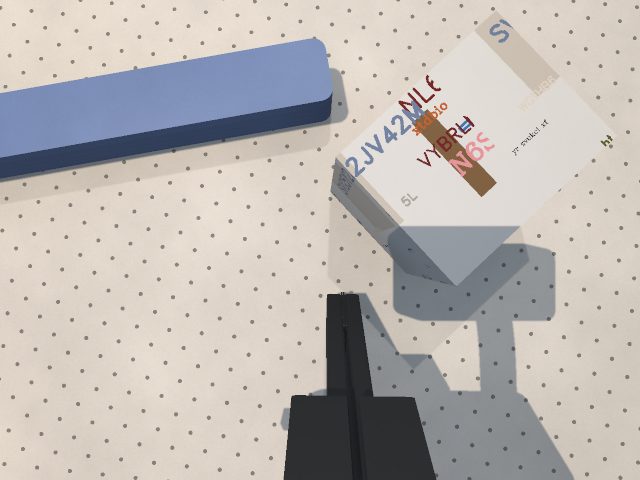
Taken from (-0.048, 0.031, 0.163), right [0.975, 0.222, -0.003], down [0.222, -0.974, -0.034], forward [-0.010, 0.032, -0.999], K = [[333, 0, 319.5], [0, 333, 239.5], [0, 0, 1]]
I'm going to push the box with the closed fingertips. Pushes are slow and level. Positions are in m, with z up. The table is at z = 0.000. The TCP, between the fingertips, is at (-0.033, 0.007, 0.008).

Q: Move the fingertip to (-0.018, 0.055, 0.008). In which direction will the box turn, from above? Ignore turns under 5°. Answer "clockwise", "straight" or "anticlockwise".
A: straight

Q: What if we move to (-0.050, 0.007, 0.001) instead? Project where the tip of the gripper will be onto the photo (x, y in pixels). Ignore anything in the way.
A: (305, 299)

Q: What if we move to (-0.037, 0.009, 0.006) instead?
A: (334, 302)

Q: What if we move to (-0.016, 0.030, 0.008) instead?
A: (388, 269)

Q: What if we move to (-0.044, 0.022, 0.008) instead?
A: (324, 273)

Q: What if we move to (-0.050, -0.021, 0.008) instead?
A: (292, 361)

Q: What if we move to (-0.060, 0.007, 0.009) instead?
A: (284, 297)
